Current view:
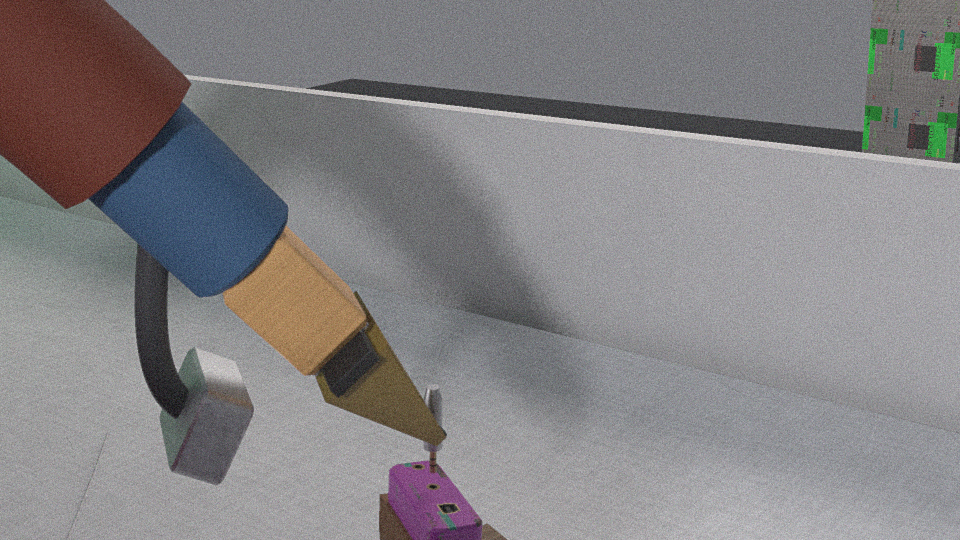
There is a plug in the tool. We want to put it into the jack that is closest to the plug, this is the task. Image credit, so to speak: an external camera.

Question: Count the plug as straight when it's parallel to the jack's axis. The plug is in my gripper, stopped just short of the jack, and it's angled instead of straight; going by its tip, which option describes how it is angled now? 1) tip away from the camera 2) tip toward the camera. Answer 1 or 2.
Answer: 1

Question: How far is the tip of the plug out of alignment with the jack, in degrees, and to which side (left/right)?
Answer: 2 degrees, right

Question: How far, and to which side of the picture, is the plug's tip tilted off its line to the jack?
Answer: 2° to the right

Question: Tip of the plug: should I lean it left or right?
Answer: Left.
